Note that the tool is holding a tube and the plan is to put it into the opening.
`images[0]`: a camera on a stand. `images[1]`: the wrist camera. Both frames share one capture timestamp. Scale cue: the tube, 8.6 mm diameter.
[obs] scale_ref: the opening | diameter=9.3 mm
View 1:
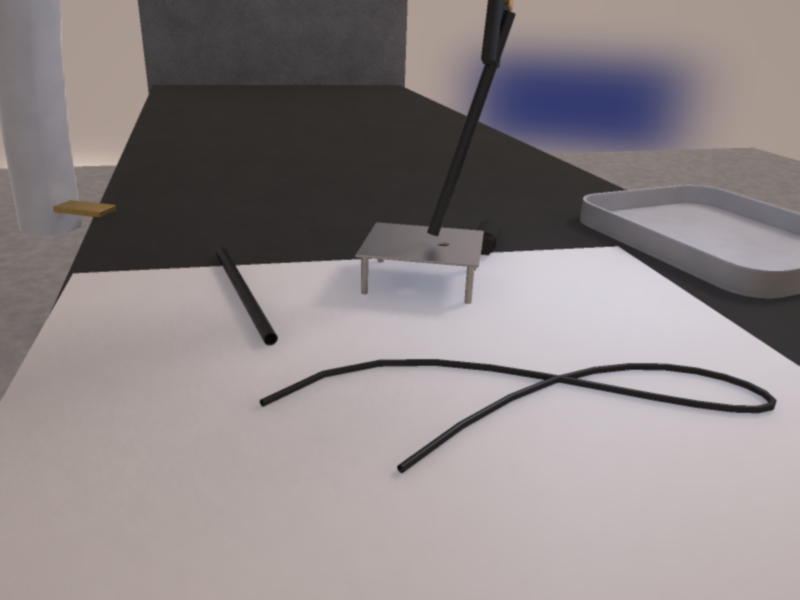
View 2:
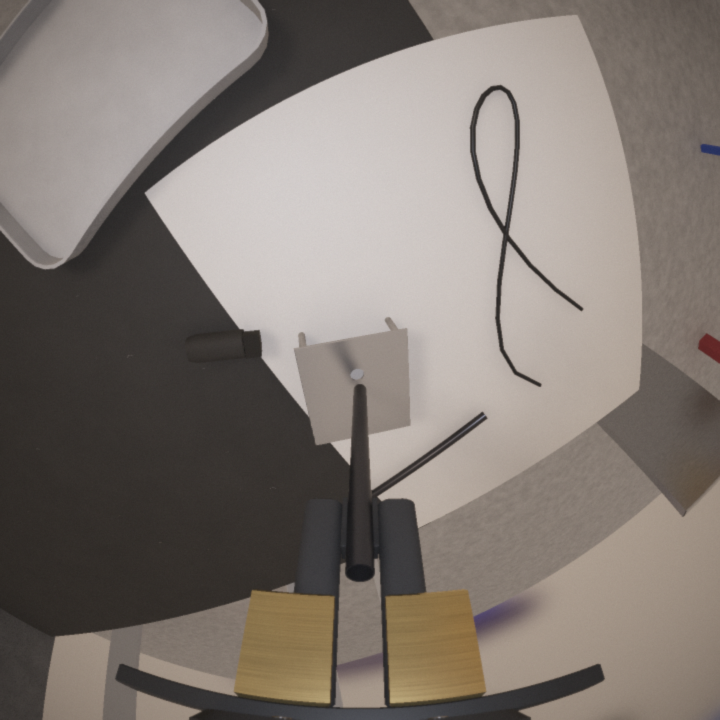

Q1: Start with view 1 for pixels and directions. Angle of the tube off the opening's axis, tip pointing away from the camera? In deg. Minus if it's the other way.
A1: -8.3
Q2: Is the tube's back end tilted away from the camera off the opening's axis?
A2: Yes
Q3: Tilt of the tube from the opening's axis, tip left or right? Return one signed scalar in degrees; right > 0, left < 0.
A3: -15.8
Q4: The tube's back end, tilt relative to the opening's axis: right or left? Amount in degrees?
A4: Right, 15.8 degrees
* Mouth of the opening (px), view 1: (442, 244)
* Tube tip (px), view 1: (432, 234)
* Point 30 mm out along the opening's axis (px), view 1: (445, 203)
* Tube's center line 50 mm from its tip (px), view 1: (456, 166)
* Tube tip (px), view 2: (359, 389)
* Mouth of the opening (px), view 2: (357, 374)
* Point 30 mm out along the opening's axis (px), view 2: (366, 400)
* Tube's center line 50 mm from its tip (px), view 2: (359, 422)
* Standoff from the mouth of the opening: 6.7 mm
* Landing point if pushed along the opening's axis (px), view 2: (358, 384)
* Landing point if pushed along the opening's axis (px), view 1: (432, 243)
